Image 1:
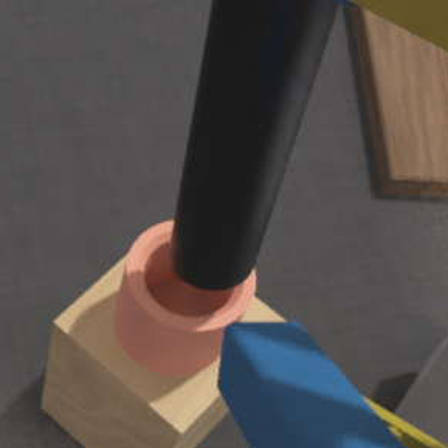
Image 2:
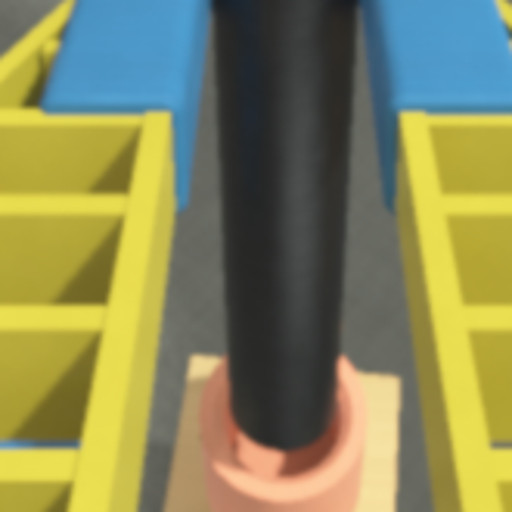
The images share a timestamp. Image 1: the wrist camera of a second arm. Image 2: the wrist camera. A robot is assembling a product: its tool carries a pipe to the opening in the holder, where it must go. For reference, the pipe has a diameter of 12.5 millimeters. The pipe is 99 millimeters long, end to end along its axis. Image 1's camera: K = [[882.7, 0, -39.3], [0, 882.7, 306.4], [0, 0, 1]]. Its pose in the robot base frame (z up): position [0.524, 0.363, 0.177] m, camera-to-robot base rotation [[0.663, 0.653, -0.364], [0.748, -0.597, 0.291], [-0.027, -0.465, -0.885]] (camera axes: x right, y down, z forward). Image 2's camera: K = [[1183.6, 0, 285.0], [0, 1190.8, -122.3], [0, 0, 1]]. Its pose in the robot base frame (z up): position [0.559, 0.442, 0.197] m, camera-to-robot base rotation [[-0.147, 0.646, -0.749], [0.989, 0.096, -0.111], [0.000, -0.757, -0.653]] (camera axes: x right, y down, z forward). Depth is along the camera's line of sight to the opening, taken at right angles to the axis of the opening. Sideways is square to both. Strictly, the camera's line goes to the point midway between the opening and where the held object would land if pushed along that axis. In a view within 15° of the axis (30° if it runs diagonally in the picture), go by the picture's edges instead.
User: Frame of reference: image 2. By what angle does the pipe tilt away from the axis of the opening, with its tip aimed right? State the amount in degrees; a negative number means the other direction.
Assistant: 0
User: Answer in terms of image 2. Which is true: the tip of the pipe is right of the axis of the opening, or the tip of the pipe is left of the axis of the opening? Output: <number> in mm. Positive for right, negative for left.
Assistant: 0.0
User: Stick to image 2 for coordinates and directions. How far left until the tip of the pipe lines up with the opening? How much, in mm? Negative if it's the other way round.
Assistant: 0.0
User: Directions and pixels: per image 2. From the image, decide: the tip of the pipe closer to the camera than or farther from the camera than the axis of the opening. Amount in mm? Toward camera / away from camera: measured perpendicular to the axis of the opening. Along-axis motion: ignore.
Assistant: closer, 1.9 mm
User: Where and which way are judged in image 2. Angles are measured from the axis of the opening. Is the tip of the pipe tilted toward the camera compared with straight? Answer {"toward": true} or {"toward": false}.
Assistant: {"toward": true}
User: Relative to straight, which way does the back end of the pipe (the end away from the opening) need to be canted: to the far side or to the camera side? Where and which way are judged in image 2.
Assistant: Camera side
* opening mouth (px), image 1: [190, 273]
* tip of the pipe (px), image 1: [211, 255]
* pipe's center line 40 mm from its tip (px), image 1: [263, 46]
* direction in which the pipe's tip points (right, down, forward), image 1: [0.10, 0.52, 0.85]
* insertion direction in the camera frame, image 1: [0.03, 0.47, 0.88]
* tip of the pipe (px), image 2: [283, 398]
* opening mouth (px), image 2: [283, 412]
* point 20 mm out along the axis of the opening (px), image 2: [282, 325]
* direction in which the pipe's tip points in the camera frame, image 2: [0.00, 0.82, 0.58]
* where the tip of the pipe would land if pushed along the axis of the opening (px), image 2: [283, 428]
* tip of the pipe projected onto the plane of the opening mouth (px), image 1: [201, 279]
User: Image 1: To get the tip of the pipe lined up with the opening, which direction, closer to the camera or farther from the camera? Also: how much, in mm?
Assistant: farther, 0.4 mm
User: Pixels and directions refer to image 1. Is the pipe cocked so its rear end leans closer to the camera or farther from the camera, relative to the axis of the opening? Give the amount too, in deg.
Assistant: farther, 2 deg
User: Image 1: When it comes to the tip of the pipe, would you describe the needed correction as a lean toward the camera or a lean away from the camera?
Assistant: Away
